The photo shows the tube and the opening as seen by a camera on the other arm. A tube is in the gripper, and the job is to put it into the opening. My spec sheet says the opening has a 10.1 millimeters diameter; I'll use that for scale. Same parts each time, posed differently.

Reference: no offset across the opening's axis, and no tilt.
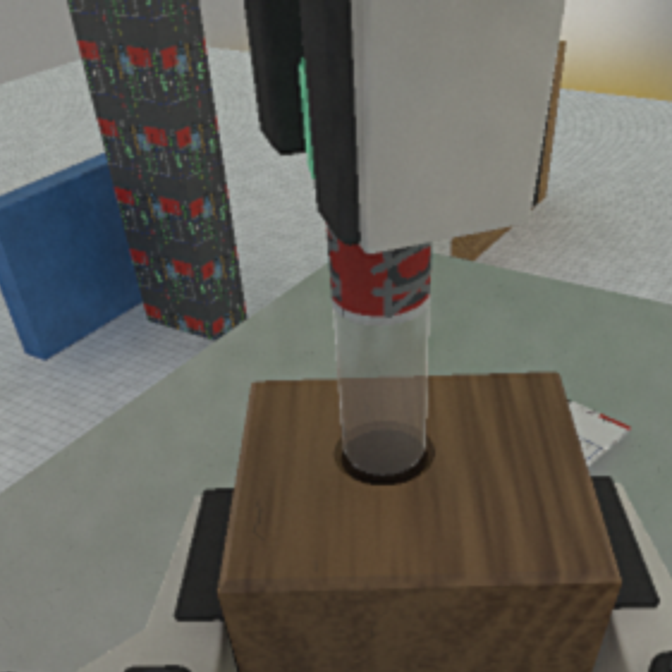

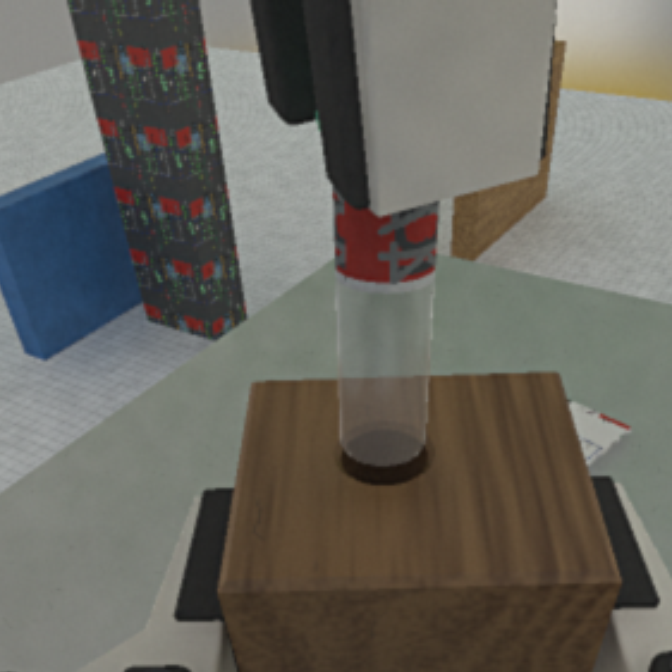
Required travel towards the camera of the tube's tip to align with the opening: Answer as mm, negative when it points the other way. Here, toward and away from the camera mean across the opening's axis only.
-1.8
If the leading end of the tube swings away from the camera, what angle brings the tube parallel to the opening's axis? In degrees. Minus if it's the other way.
7.7
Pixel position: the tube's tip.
[382, 445]

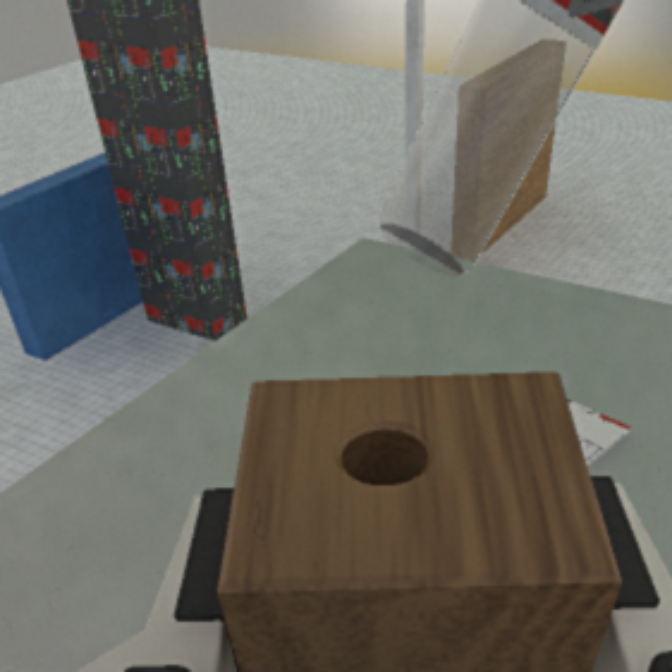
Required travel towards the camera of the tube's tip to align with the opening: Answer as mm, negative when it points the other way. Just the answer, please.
-2.0
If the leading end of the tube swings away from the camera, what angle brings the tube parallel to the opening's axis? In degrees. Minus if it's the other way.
8.7
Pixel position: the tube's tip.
[422, 249]

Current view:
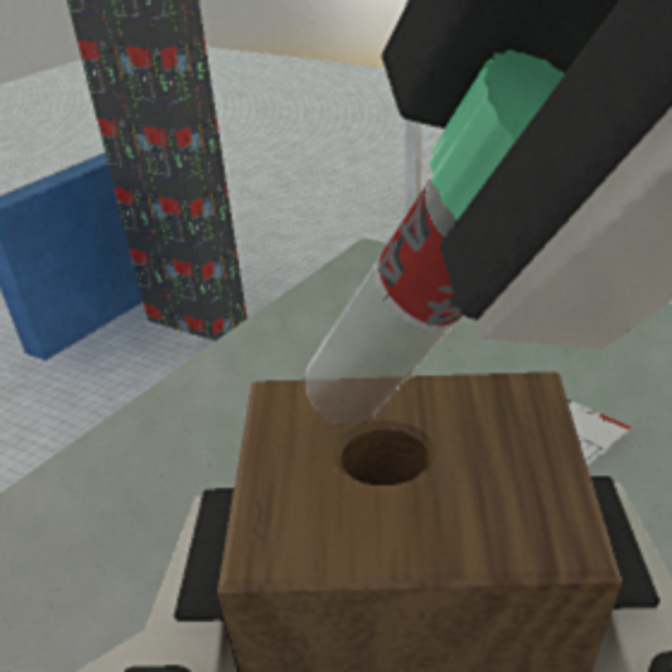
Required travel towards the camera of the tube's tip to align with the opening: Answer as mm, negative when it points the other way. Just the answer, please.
5.4
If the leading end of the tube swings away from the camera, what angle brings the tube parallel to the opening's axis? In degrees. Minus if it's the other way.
-21.1
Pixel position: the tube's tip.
[339, 393]

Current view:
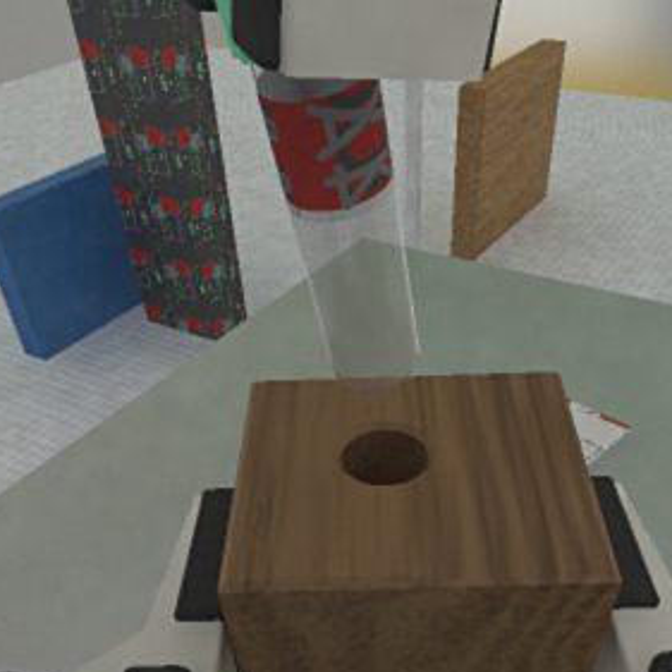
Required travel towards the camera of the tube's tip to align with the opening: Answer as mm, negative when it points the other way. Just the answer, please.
1.6
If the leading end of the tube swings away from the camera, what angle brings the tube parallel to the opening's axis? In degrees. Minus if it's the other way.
-5.6
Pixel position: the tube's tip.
[376, 363]

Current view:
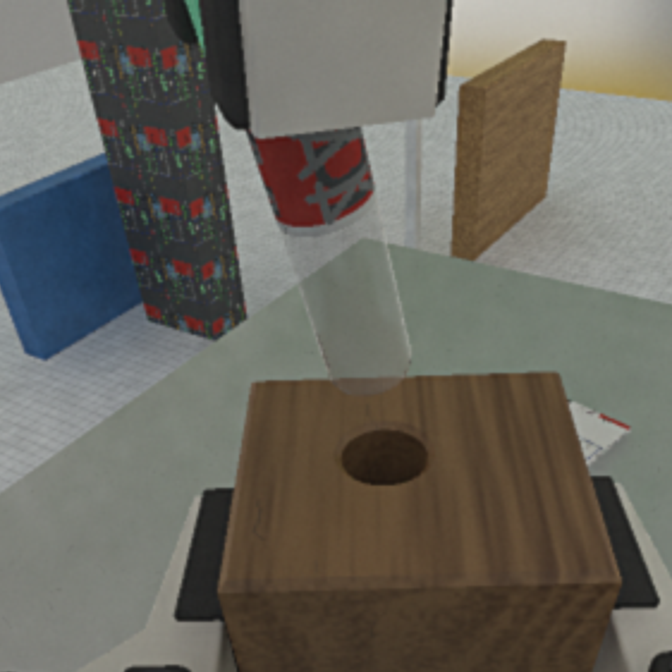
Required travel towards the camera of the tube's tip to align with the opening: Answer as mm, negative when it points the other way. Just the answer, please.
4.3
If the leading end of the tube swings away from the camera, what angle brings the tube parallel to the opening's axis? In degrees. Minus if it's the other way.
-3.9
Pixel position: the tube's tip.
[371, 370]

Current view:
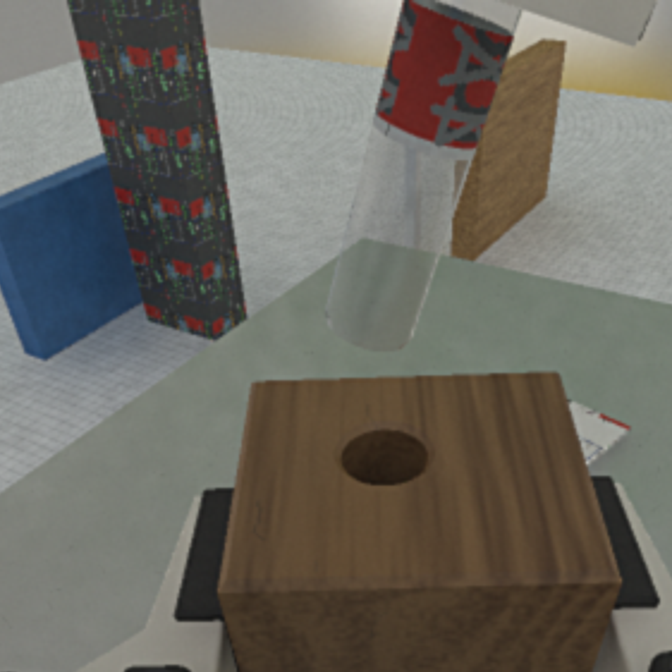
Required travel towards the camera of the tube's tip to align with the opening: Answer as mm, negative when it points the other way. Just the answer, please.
3.8
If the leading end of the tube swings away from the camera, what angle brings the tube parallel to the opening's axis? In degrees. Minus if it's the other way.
6.0
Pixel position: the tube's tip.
[366, 330]

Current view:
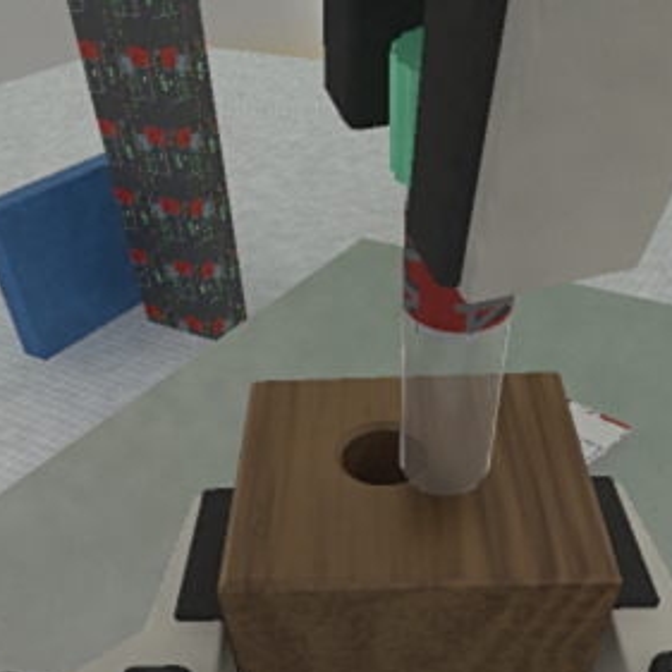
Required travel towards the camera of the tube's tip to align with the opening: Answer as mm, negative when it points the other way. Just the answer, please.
-6.0
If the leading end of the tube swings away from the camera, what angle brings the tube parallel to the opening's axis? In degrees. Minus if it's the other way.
-2.8
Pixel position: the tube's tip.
[444, 467]
